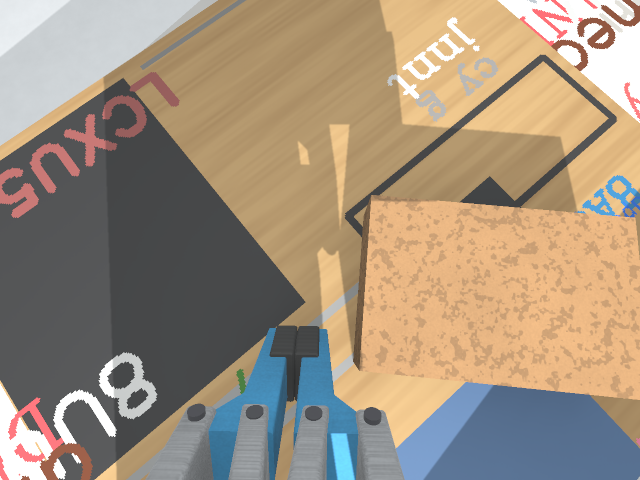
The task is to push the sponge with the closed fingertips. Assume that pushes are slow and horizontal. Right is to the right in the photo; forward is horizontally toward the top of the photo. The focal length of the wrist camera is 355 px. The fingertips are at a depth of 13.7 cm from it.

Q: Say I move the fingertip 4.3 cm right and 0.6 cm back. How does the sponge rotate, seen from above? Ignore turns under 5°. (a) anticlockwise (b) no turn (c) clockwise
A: a

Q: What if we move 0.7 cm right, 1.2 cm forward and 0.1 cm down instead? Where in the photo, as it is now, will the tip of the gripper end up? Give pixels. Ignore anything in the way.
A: (316, 317)
